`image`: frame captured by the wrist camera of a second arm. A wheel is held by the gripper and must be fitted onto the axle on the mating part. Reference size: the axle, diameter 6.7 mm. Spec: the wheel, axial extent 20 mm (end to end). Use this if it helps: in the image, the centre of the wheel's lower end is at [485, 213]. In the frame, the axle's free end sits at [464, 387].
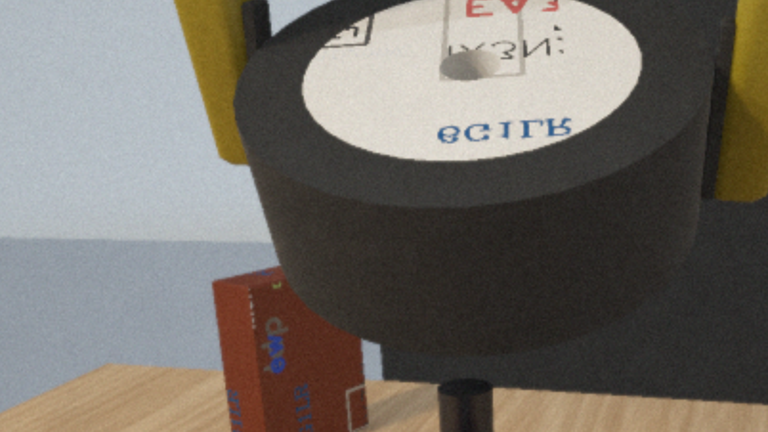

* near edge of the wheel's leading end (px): [501, 360]
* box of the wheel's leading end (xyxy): [278, 103, 697, 361]
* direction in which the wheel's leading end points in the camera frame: [0.08, 0.69, 0.72]
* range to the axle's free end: 11.3 cm
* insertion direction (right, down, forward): [0.04, 0.95, 0.31]
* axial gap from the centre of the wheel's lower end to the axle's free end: 0.0191 m
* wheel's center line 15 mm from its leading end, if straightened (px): [480, 89]
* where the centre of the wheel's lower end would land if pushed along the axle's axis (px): [491, 357]
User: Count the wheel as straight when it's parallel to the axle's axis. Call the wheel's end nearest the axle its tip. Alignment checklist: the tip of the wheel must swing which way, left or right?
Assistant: left
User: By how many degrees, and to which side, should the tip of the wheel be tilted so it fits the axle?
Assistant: 3° to the left
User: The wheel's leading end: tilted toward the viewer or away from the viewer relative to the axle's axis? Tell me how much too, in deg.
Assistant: 28° away
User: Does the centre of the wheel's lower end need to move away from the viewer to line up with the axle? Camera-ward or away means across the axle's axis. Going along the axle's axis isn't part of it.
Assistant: no
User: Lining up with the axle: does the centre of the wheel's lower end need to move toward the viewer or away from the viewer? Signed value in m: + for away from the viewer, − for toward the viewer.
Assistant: -0.0115
